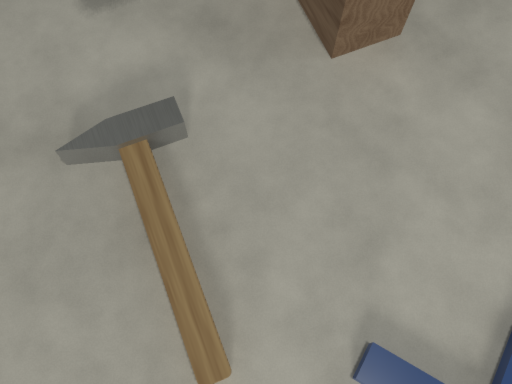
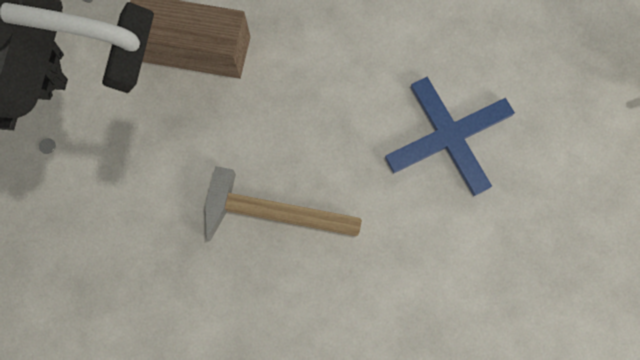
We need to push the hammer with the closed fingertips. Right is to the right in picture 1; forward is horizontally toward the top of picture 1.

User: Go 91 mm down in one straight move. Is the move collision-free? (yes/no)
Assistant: yes
